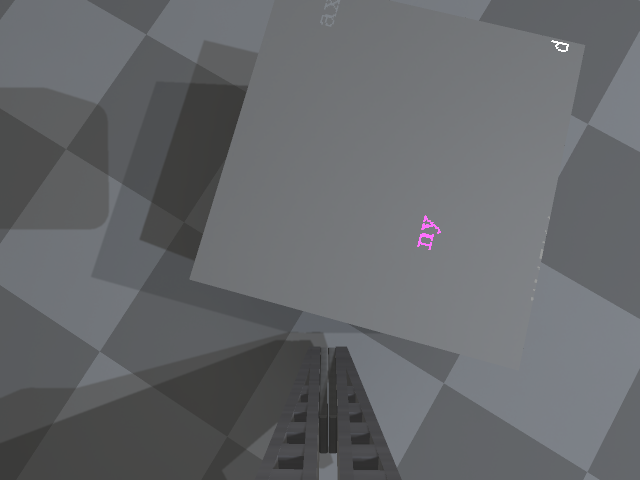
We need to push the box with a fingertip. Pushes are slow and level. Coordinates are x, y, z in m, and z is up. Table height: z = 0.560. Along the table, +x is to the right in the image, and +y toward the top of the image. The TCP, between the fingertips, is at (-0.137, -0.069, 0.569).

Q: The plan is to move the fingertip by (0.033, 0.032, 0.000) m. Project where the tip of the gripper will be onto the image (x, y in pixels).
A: (421, 268)

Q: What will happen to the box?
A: It slides, and turns counterclockwise by about 25° (seen from above).

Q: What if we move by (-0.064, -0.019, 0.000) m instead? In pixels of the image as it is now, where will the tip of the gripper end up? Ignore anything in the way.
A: (140, 420)

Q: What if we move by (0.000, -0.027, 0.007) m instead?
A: (328, 455)

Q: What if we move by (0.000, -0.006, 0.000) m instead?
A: (328, 380)

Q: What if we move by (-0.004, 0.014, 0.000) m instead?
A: (315, 320)
